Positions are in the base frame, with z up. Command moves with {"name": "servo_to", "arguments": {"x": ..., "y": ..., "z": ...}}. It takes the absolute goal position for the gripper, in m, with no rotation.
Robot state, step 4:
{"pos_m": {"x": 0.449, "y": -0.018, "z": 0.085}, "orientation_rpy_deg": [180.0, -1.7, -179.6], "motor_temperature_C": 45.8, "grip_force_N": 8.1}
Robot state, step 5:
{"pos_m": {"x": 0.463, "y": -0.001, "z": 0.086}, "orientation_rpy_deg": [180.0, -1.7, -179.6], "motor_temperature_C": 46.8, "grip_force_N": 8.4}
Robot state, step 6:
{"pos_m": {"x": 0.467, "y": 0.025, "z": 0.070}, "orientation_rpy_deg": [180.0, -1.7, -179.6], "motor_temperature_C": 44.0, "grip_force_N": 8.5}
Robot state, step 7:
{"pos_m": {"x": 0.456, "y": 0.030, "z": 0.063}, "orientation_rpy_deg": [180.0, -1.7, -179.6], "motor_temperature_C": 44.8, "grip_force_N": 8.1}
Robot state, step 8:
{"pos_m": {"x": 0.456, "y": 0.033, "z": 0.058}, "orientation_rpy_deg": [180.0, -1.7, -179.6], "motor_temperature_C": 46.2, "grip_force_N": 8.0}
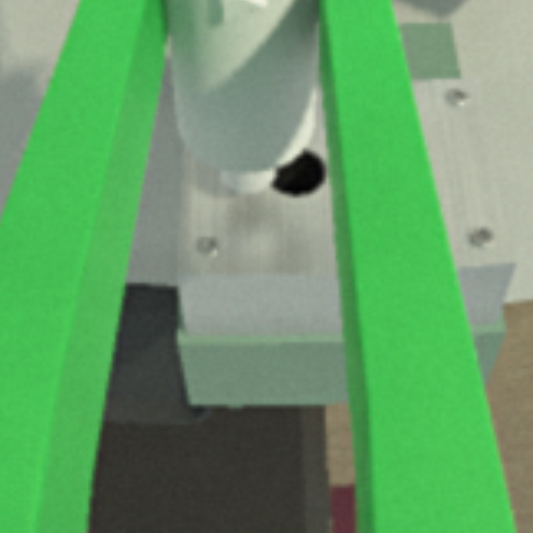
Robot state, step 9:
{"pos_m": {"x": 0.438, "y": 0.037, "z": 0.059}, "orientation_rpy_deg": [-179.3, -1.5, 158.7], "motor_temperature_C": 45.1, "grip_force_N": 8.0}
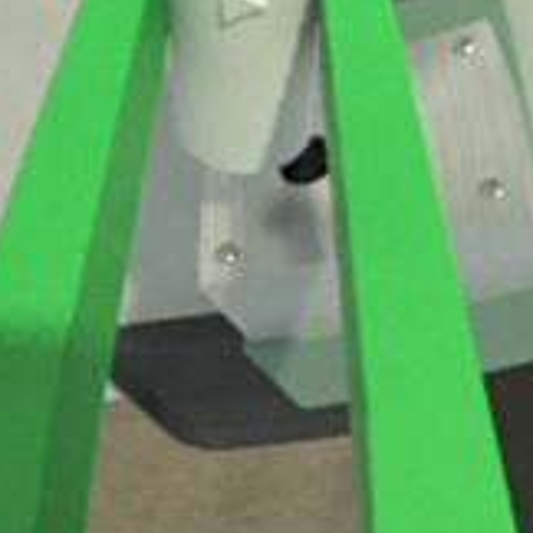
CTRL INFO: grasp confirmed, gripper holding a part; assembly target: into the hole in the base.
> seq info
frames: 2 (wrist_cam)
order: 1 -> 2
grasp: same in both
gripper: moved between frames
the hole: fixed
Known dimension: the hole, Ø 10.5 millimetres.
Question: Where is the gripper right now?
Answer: {"x": 0.438, "y": 0.037, "z": 0.059}
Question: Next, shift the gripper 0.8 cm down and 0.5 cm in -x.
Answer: {"name": "servo_to", "arguments": {"x": 0.433, "y": 0.037, "z": 0.051}}
